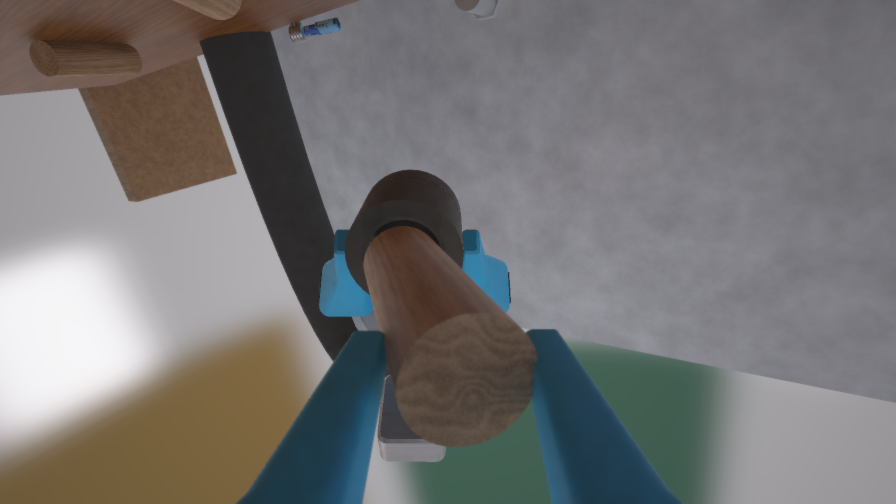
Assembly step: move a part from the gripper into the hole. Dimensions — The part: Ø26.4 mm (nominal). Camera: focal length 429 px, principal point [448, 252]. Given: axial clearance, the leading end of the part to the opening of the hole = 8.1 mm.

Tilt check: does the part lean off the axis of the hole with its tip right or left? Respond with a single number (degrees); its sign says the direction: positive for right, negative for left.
-12
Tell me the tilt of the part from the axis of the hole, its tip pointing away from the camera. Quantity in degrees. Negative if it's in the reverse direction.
15
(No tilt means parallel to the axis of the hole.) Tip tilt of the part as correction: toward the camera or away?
As correction, the tip should be tilted 15° toward the camera.
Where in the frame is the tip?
[402, 263]
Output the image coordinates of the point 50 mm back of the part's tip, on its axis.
[434, 320]
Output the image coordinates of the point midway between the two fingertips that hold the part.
[455, 346]
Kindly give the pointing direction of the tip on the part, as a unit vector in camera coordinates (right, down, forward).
[-0.25, -0.25, 0.94]
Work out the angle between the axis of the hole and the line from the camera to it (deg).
27 deg
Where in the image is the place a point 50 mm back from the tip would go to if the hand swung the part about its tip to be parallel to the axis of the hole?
[381, 359]
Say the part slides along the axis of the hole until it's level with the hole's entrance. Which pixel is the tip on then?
[404, 253]
